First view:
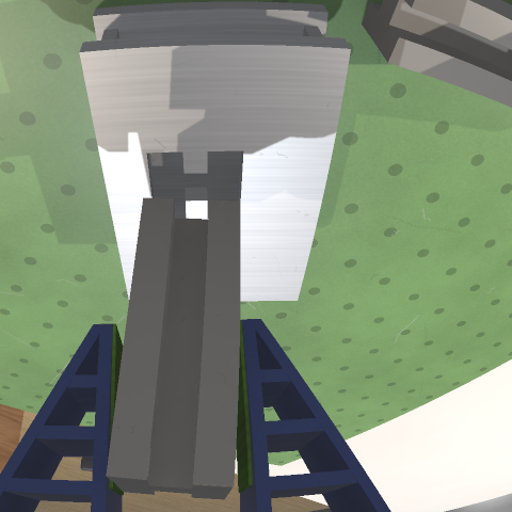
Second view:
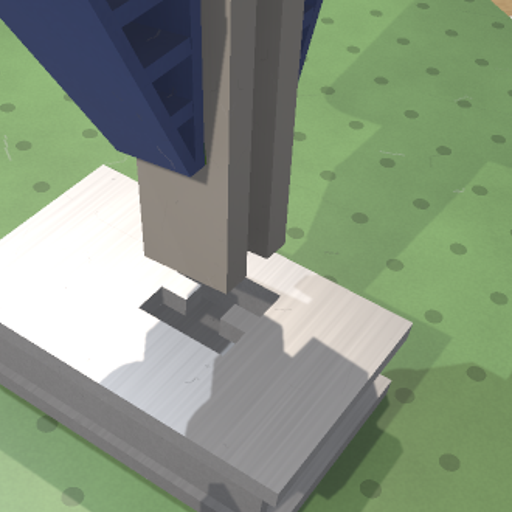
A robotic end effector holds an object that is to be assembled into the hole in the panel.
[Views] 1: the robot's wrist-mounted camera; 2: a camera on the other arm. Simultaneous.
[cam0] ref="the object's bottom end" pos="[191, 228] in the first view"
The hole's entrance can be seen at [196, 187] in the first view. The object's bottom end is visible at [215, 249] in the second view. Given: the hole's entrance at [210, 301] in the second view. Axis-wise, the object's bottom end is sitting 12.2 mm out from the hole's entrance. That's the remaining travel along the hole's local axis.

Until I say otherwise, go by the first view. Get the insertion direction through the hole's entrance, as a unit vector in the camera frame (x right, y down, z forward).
[0.06, -0.81, 0.58]

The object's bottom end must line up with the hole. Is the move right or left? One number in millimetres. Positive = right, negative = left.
1.1

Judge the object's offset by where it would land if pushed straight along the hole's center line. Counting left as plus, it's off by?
1.1 mm

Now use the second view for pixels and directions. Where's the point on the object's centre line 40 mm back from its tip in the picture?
[215, 19]

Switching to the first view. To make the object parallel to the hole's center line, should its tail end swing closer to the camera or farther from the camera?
Closer

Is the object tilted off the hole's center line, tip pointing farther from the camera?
No

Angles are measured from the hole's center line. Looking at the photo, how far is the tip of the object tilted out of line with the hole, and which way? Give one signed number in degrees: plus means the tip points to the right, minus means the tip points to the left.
3°

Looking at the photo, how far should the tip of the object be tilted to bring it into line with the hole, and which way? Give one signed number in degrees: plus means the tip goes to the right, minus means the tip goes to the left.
-3°

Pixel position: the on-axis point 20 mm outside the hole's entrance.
[197, 256]

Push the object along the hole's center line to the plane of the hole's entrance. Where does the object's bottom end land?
[191, 188]

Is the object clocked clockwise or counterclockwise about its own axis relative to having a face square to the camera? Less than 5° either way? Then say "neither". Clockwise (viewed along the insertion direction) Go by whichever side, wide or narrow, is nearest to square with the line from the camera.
neither

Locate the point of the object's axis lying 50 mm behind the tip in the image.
[172, 477]

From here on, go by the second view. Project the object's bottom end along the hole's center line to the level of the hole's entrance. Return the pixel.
[212, 297]

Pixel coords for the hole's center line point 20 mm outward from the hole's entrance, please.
[216, 219]

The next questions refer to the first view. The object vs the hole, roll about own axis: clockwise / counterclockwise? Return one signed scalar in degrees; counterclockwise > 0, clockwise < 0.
-1

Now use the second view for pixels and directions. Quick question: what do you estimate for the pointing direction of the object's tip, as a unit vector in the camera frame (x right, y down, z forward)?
[-0.01, 0.65, 0.76]

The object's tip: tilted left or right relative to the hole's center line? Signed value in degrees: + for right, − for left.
3

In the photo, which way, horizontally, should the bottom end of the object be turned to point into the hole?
Left
